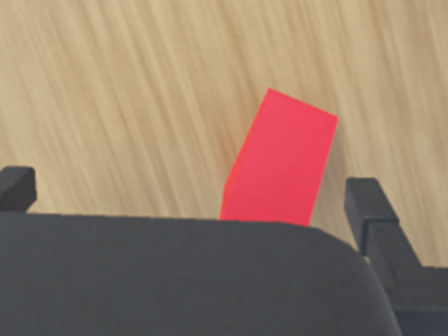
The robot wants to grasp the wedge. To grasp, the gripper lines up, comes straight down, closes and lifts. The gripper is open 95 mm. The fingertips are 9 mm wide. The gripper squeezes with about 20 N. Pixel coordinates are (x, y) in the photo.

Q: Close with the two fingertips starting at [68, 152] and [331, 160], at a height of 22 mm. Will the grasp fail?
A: Yes
